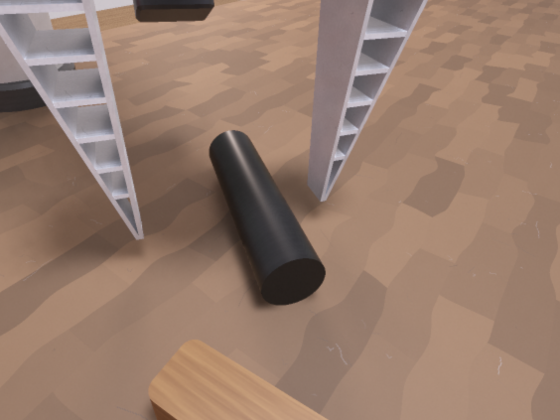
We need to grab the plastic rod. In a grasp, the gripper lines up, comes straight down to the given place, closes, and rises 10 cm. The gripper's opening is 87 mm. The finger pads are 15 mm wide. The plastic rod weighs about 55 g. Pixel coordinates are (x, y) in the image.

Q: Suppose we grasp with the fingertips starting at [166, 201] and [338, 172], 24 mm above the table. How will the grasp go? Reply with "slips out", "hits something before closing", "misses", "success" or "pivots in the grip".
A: slips out
